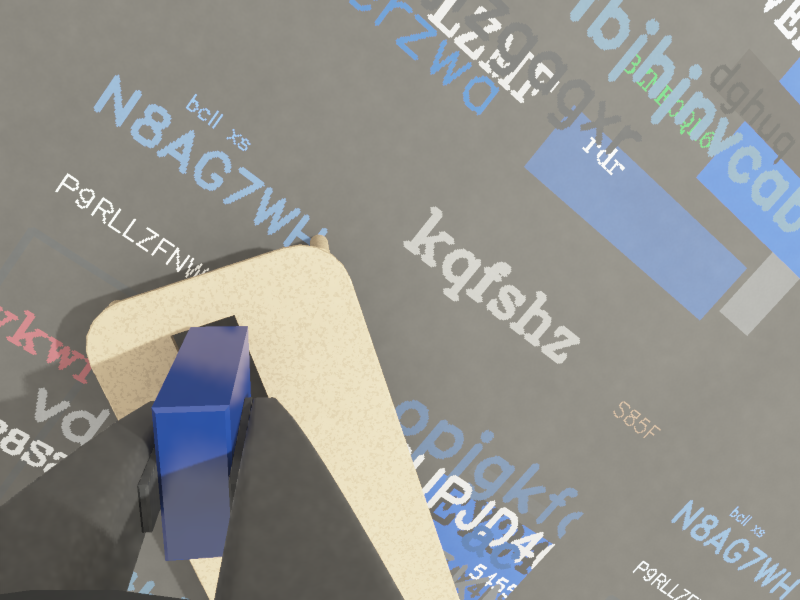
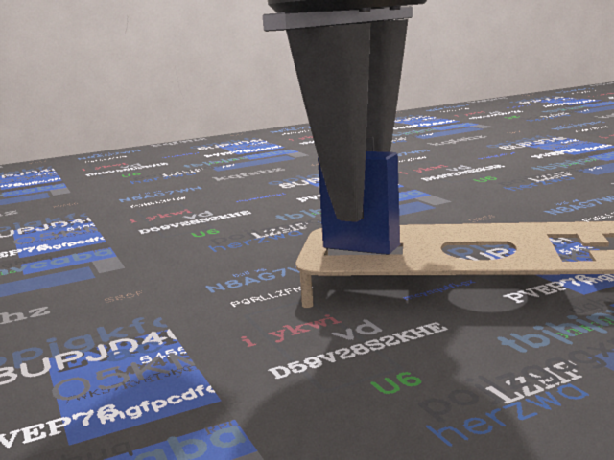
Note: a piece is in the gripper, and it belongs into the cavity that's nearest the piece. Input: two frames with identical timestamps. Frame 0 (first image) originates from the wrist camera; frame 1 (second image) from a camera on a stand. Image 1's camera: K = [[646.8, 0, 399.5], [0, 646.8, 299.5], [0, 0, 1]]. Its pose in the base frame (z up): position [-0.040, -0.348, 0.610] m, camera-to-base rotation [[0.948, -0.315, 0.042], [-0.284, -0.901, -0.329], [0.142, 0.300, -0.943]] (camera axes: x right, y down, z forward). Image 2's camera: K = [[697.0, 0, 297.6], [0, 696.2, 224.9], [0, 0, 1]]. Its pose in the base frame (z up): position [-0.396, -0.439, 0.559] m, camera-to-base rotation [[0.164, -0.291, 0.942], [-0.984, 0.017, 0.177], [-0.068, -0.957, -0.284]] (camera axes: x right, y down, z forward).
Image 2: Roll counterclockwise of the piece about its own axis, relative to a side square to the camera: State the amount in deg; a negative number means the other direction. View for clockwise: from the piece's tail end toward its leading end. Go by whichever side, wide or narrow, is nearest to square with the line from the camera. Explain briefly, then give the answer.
Across its leading end, its midline runs from (330, 244) to (393, 250)
Square to the camera, that would run from (327, 249) to (395, 246)
So it's rolled about 24° clockwise
So: -24
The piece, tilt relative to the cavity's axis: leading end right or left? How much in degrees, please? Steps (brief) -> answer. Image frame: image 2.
Leading end at (361, 247)
10 mm back along its center line: (360, 227)
If it were straight, that would be at (360, 227)
The difference has a component of 0.0 px right
At about 2.14 px/mm, that's 0.0 / 2.14 = 0.0 mm
Its tail end leans asin(0.0 / 10) = 0° that way
So: 0 degrees
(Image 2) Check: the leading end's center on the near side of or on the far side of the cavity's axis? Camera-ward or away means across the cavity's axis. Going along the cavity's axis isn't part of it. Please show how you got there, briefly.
Image 2: leading end at (361, 247), cavity at (364, 249)
Image 1: leading end at (223, 387), cavity at (229, 387)
Let g be the gap along the axis, d the offset away from image 2's camera, and s the offset to the right in image 2
s ≈ -1.3 mm
In image 2 it looks 0.7 mm out along the axis: 0.95 g + 0.32 d = 0.7
In image 1 it looks -1.6 mm across the axis (right is positive): 0.78 d + 0.63 s = -1.6
Solving: g = 1.1 mm, d = -1.0 mm
So: Near side
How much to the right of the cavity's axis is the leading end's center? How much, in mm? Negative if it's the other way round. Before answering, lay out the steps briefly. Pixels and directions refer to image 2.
Leading end at (361, 247), cavity at (364, 249)
Gap along the axis ≈ 1.1 mm
Pushed straight in, it lands at (361, 249)
Its miss has a component of 2.7 px left
Scale that way ≈ 2.11 px/mm
Offset = 2.7 / 2.11 = 1.3 mm
So: -1.3
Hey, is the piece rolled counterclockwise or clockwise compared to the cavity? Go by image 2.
Clockwise
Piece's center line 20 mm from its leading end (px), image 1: (212, 424)
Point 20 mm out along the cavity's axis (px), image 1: (220, 424)
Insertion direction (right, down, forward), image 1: [-0.14, -0.30, 0.94]
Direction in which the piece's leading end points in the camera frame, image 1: [-0.14, -0.30, 0.94]
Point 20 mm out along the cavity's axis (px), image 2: (362, 208)
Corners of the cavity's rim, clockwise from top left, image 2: (328, 243), (403, 243), (402, 254), (323, 255)
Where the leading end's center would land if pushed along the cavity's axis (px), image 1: (223, 385)
